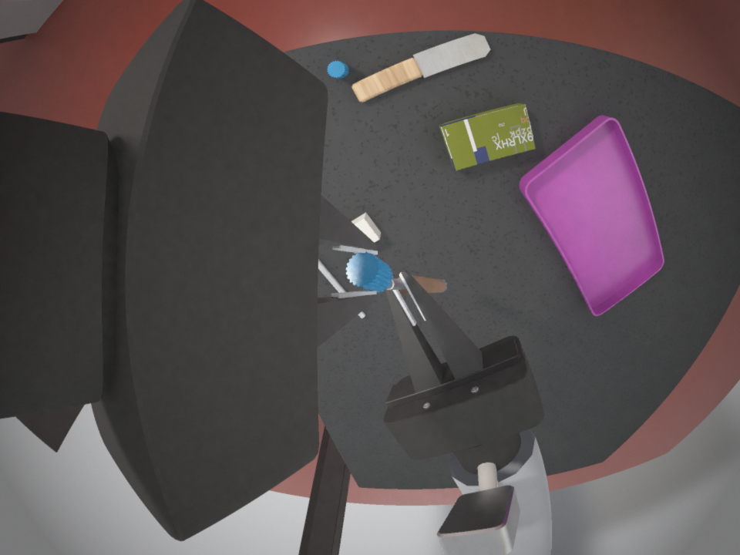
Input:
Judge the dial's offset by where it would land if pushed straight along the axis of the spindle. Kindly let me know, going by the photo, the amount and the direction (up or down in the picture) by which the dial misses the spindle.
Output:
Up, 3 mm

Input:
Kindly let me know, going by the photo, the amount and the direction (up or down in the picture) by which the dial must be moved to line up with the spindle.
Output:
Down, 3 mm

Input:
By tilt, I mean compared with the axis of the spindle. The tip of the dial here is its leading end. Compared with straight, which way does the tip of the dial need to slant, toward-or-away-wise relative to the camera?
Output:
Toward the camera

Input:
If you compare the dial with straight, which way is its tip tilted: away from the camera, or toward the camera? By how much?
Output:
Away from the camera, 4.9 degrees

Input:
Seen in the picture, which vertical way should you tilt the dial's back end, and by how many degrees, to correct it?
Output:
Down, 8.0°

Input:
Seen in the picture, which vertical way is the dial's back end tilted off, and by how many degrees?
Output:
Up, 8.0°

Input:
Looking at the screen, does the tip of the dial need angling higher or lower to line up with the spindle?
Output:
Higher
